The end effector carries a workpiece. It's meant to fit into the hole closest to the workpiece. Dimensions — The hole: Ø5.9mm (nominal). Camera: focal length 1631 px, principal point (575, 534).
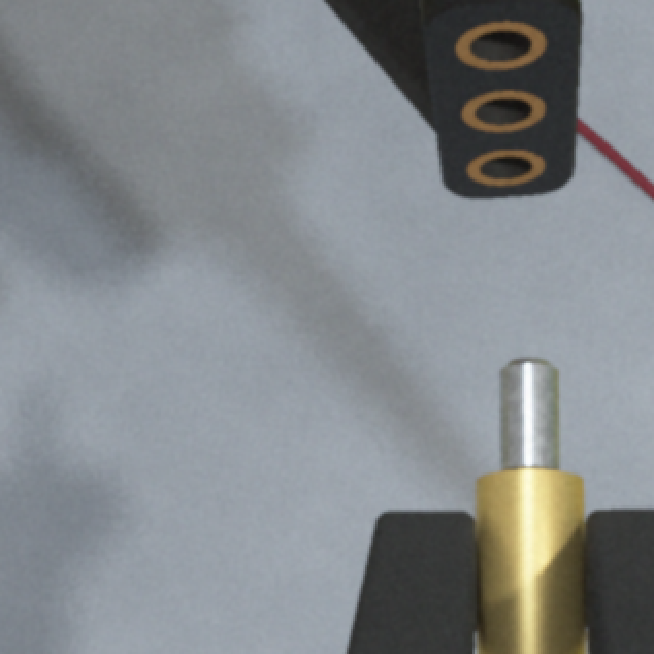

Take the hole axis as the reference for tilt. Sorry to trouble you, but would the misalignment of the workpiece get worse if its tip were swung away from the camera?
No

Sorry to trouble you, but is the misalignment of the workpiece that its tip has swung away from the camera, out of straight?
No

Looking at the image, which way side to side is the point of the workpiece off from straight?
Right

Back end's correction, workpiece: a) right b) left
a

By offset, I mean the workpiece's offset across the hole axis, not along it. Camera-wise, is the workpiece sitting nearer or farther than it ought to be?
farther

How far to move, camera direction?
4.2 mm toward the camera.

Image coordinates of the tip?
(529, 363)

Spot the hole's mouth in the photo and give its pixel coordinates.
(501, 46)

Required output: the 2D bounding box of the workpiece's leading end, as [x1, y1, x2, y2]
[508, 357, 549, 369]

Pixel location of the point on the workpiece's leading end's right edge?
(549, 363)

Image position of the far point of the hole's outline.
(502, 62)

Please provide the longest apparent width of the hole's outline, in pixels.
63

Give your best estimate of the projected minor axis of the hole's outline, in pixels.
32

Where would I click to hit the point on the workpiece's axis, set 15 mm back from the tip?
(530, 524)

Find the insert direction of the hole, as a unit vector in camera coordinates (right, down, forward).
[-0.09, -0.97, 0.22]

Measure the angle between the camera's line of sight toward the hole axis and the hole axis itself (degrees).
60

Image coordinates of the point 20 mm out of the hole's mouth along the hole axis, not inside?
(518, 245)

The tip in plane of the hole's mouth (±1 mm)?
No

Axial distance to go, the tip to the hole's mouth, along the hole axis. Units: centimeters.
2.99 cm

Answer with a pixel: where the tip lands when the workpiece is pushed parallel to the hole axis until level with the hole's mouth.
(503, 68)

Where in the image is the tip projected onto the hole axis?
(527, 348)
